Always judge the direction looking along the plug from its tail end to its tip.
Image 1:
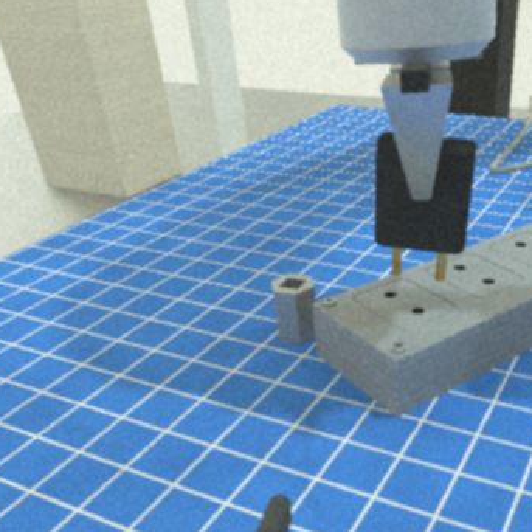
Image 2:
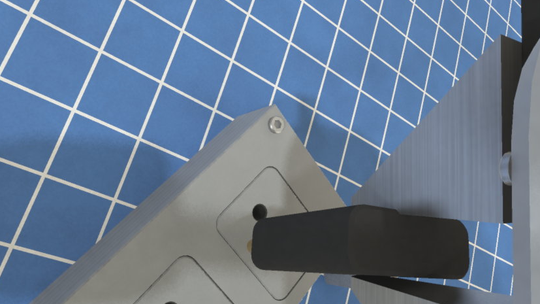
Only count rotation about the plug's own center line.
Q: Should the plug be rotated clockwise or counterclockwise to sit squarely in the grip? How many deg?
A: Counterclockwise, 8°

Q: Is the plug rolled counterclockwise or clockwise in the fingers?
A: Clockwise
